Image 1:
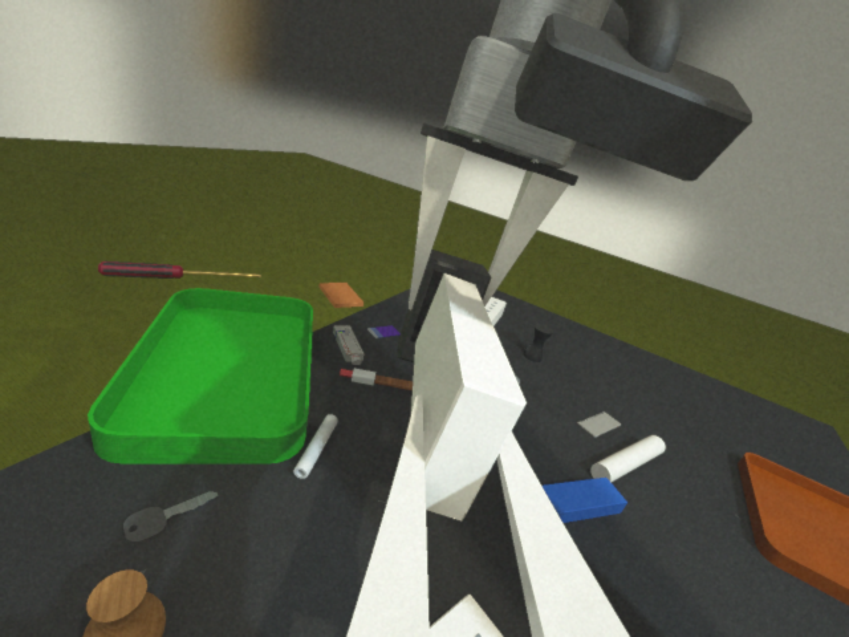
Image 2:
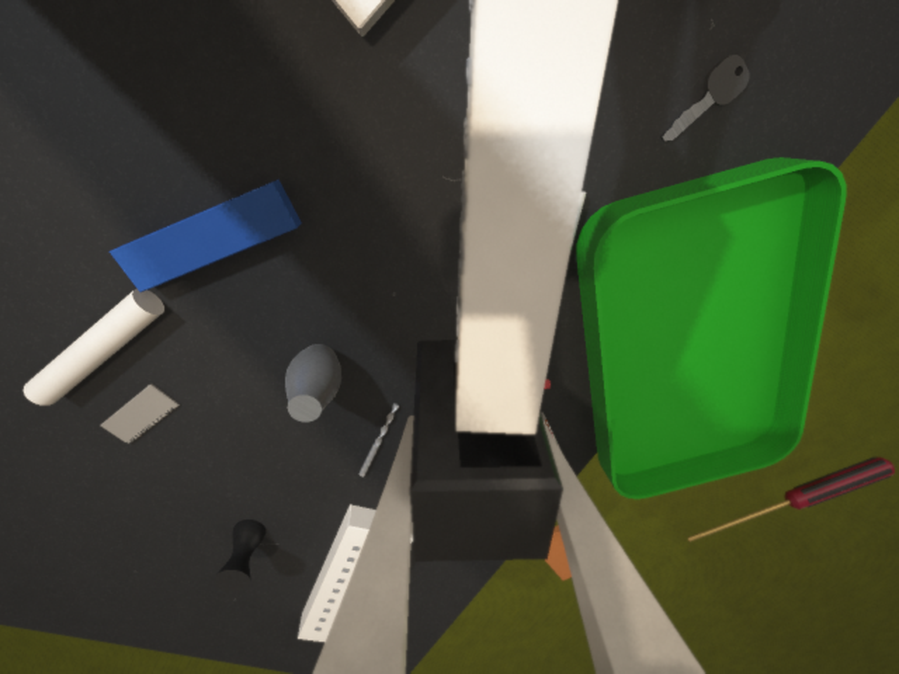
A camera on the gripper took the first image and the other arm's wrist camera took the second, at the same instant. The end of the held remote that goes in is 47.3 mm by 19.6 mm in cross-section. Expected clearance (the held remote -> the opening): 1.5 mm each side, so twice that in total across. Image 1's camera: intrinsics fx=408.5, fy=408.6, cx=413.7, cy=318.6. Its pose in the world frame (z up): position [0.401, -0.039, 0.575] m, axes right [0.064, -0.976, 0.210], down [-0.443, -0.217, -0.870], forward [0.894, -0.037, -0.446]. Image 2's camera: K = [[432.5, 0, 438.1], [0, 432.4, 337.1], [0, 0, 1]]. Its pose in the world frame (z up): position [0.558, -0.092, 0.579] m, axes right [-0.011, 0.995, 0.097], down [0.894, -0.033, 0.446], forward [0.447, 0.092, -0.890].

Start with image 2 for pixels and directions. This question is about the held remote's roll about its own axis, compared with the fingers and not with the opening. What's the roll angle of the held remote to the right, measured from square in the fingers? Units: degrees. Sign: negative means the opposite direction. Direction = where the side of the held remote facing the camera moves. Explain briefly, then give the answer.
Across its leading end, its midline runs from (459, 374) to (520, 377)
Square in the fingers, that would run from (462, 382) to (517, 370)
So it's rolled about 22° to the left
Answer: -22

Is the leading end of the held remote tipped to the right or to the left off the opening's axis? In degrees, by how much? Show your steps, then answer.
Leading end at (490, 375)
50 mm back along its center line: (506, 207)
If it were straight, that would be at (501, 207)
The difference has a component of 5.5 px to the right
At about 4.34 px/mm, that's 5.5 / 4.34 = 1.3 mm
Its back end leans asin(1.3 / 50) = 1° that way, so its leading end points to the left
Answer: 1° left

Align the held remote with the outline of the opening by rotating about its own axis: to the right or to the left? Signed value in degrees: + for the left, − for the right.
-3

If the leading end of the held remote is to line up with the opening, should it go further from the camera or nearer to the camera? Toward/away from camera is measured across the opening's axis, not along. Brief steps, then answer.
Image 2: leading end at (490, 375), opening at (491, 405)
Image 1: leading end at (444, 314), opening at (438, 311)
Let g be the gap along the axis, d the offset away from image 2's camera, and s the offset to the right in image 2
s ≈ -0.9 mm
In image 2 it looks 8.5 mm out along the axis: 0.74 g + 0.67 d = 8.5
In image 1 it looks 3.5 mm across the axis (right is positive): -0.58 d - 0.81 s = 3.5
Solving: g = 15.8 mm, d = -4.8 mm
Answer: Further
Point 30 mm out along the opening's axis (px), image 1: (440, 328)
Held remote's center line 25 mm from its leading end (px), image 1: (446, 329)
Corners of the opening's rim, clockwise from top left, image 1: (433, 270), (468, 280), (442, 350), (409, 341)
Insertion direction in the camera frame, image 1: [0.00, -0.35, 0.94]
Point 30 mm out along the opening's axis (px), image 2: (496, 326)
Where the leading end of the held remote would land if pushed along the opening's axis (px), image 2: (487, 415)
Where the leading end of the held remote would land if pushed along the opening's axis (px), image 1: (442, 306)

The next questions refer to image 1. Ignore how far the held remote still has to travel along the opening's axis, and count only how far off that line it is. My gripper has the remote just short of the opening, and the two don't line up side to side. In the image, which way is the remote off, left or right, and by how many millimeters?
Right, 3.6 mm

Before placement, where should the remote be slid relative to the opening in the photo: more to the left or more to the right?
It should be slid more to the left.

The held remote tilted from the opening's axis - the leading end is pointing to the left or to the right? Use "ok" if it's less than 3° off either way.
ok

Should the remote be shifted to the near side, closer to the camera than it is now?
No

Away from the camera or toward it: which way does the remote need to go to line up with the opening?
away
